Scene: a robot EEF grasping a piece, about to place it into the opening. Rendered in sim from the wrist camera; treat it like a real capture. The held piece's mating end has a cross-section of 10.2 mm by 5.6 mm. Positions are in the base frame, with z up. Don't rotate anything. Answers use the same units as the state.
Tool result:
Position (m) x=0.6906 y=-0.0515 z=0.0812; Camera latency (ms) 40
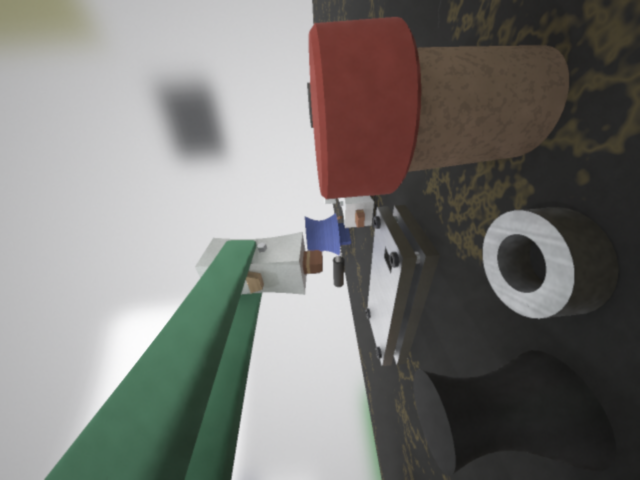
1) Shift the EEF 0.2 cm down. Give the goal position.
x=0.6906 y=-0.0515 z=0.0792
